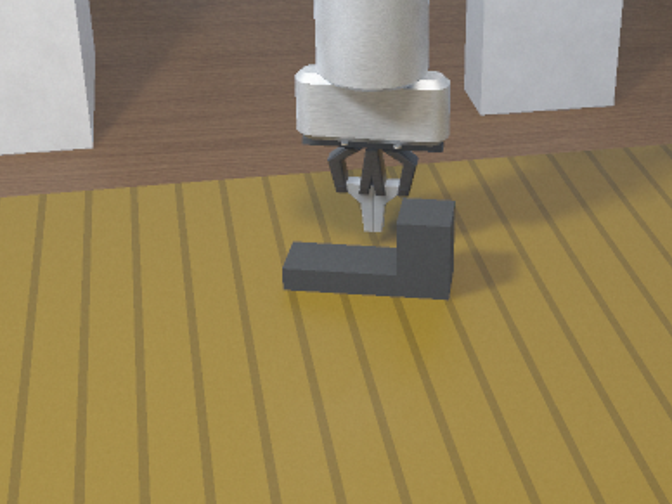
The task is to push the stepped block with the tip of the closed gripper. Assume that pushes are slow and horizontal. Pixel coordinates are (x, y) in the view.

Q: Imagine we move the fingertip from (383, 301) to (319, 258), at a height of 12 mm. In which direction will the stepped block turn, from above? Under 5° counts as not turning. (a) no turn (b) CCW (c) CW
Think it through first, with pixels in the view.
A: In the view, it goes mostly left.
The center of mass is at (393, 256). Projected to the push's height, it's at (393, 266).
The push's line passes below the center of mass.
Pushing left, below the center of mass, turns it clockwise.
Answer: c
